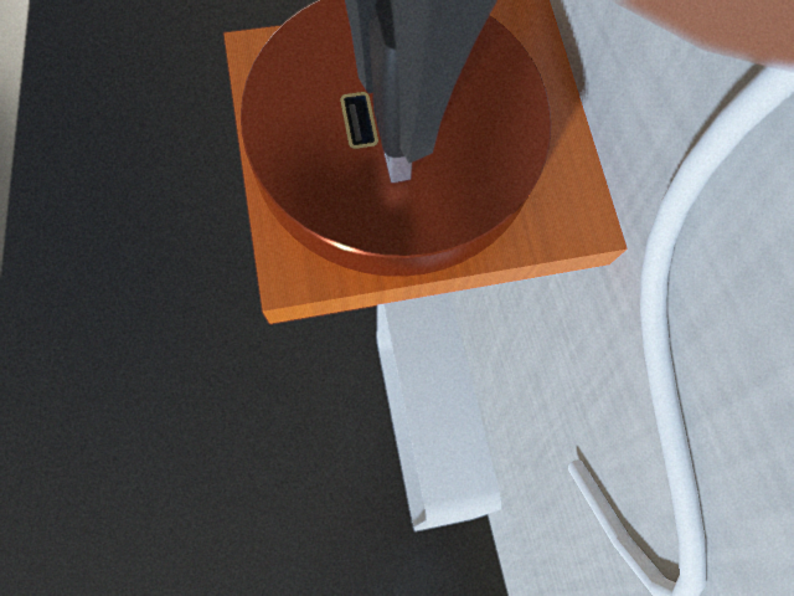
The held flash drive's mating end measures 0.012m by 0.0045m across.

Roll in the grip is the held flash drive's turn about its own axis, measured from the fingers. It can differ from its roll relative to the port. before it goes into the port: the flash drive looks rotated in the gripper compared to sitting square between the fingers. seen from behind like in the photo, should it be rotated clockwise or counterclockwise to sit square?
counterclockwise
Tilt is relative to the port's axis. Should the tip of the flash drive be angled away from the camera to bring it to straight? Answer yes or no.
yes
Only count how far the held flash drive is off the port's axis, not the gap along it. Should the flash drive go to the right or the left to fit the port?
It should go to the left.
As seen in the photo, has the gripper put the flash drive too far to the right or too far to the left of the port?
It has put it too far to the right.
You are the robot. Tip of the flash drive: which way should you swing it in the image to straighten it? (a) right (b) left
b
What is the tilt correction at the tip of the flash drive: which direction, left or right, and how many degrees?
Left, 3°
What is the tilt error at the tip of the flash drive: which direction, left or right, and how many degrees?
Right, 3°
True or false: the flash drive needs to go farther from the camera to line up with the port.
True
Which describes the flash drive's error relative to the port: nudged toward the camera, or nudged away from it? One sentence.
It's nudged toward the camera.
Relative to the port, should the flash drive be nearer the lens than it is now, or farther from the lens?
Farther
